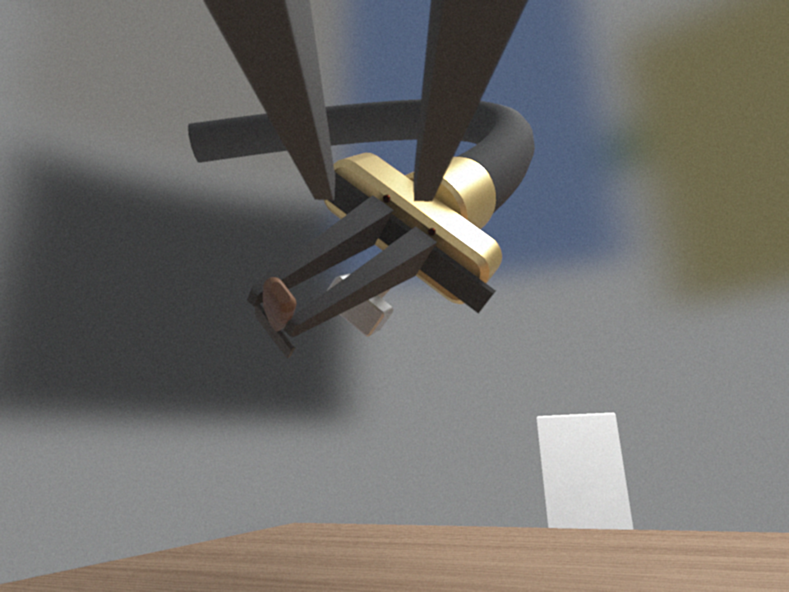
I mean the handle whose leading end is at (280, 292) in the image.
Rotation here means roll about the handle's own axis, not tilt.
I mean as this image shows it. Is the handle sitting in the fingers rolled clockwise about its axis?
yes

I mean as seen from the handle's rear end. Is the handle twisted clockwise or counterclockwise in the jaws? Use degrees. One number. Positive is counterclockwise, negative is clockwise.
11

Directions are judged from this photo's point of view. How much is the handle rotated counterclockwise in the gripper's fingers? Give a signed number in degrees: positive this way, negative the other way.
-11

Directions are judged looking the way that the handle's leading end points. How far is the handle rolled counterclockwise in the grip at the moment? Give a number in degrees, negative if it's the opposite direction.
11
